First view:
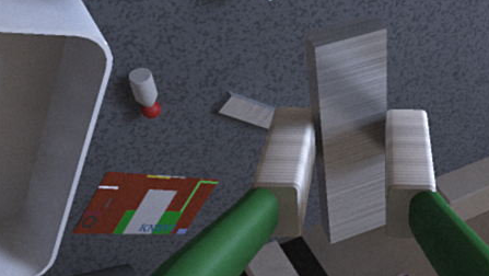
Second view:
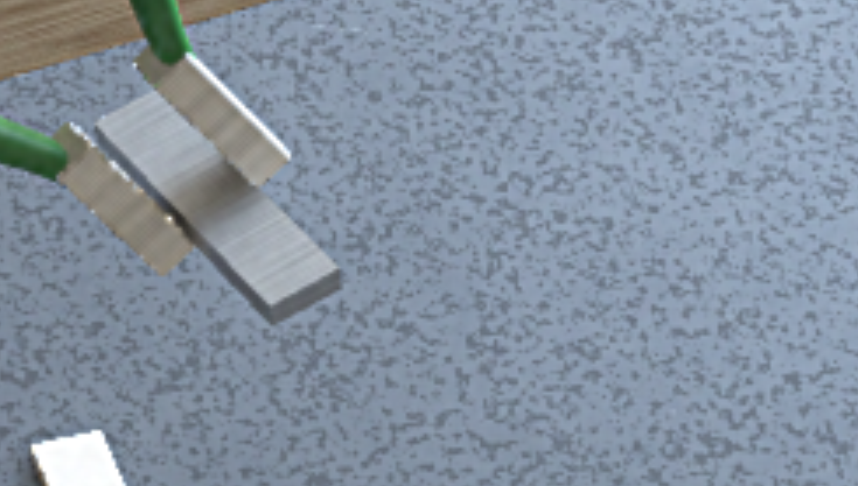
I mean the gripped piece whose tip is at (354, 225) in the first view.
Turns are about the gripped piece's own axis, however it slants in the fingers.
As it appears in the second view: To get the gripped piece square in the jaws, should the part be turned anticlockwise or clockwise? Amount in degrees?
anticlockwise, 25 degrees
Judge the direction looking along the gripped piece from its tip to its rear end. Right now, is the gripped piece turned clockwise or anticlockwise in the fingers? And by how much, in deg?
clockwise, 25 degrees
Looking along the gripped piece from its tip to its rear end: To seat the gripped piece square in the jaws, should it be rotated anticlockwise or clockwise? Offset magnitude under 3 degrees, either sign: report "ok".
anticlockwise
